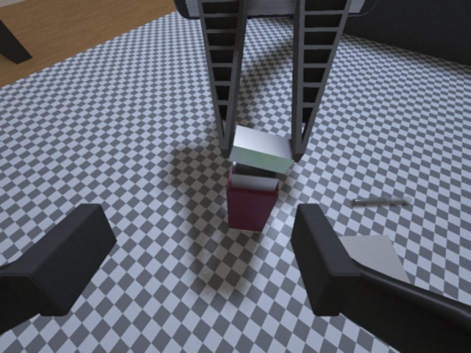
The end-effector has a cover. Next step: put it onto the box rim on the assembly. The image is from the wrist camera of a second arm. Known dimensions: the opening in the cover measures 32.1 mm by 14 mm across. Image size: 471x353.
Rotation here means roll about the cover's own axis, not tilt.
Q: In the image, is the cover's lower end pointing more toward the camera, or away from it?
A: away

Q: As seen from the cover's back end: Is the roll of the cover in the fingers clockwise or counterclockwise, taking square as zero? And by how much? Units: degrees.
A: counterclockwise, 1°
